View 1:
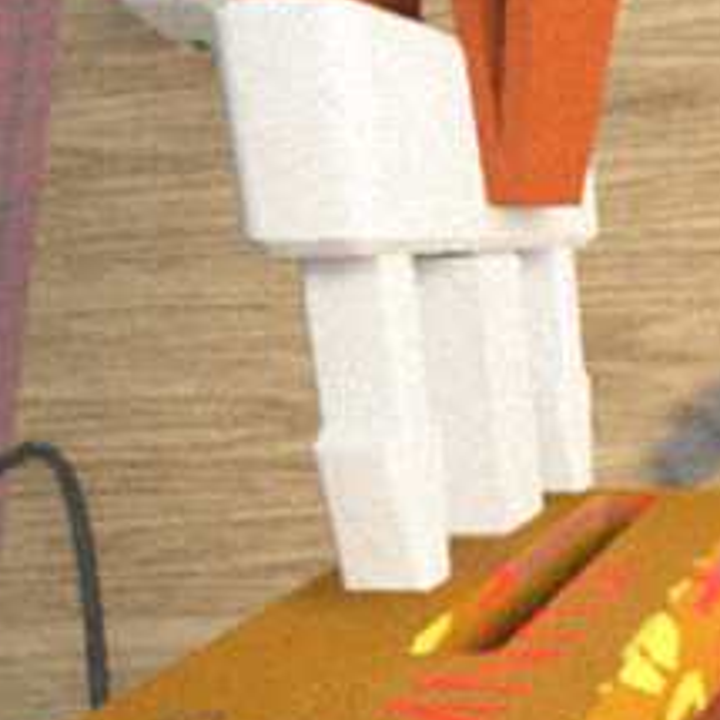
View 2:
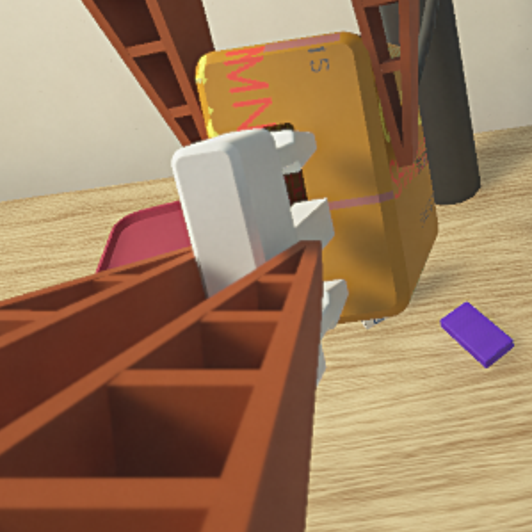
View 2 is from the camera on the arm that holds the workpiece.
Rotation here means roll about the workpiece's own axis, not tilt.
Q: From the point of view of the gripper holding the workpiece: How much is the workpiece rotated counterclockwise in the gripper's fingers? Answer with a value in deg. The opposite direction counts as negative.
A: +10
